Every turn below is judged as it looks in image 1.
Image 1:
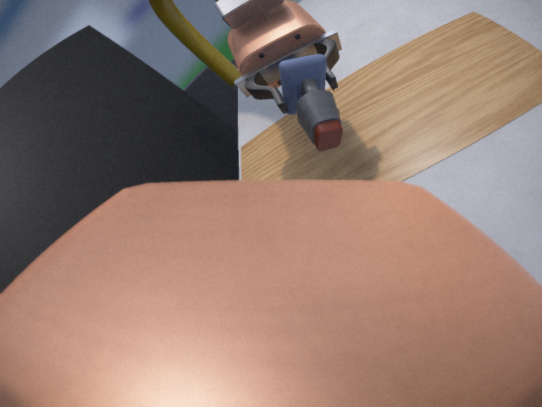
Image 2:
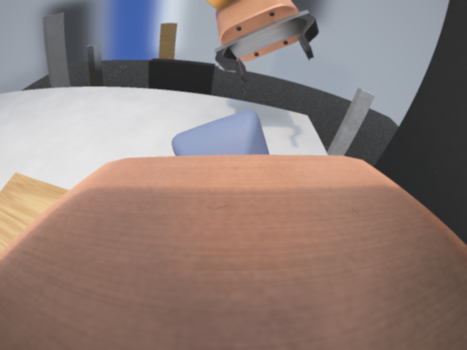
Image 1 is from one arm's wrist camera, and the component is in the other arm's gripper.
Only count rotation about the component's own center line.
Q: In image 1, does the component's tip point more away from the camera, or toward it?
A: toward
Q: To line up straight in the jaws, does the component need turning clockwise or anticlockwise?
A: anticlockwise
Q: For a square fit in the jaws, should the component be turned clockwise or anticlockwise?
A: anticlockwise
